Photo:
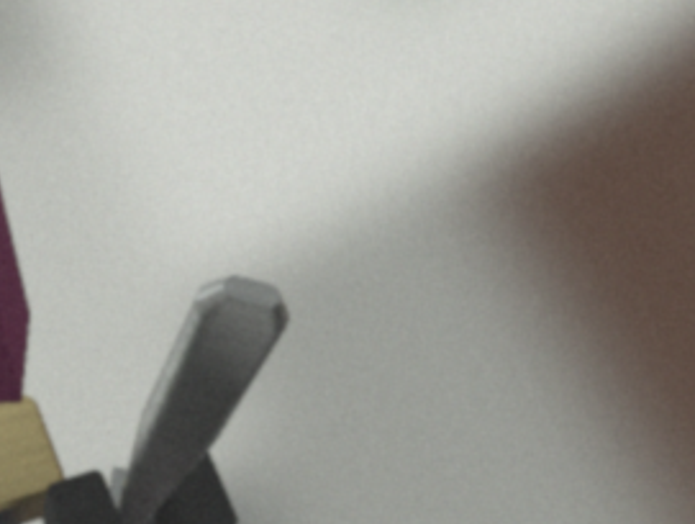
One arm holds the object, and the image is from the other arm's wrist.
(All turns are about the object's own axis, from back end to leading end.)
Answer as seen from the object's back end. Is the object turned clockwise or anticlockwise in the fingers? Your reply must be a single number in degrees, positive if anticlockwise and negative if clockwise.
30

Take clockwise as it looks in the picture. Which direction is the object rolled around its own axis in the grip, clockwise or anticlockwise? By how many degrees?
30° clockwise
